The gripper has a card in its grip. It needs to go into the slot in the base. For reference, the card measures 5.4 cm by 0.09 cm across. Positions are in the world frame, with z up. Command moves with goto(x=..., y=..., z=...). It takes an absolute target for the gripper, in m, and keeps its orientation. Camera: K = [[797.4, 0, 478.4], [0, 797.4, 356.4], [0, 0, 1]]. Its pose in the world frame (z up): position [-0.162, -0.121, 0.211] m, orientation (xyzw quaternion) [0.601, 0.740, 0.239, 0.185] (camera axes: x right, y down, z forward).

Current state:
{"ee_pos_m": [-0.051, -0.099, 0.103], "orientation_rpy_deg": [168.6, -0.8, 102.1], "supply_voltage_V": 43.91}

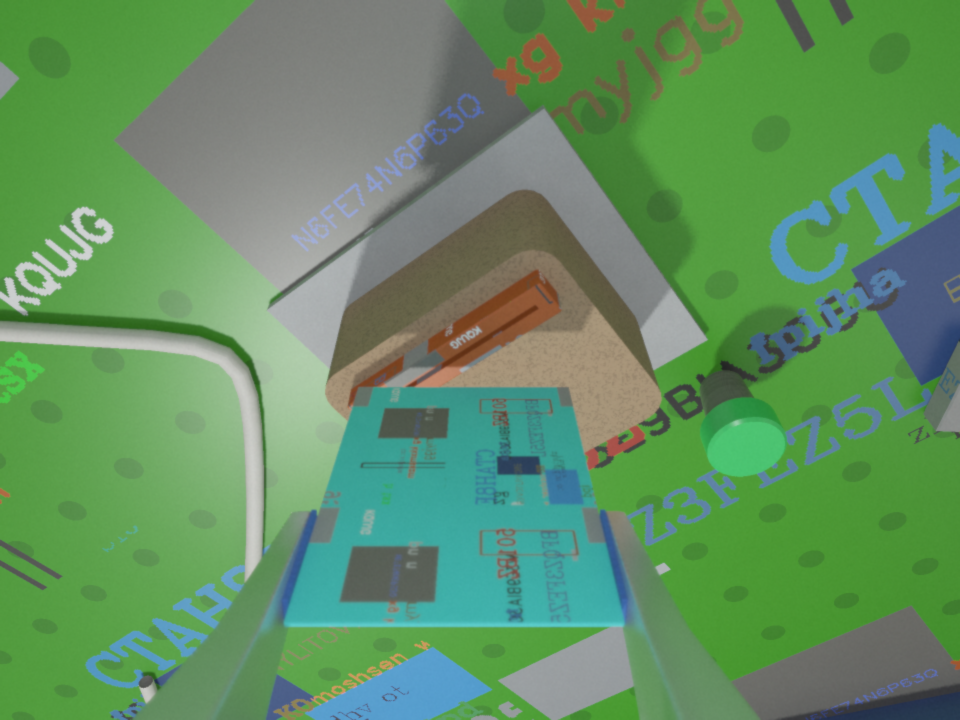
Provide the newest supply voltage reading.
43.91 V
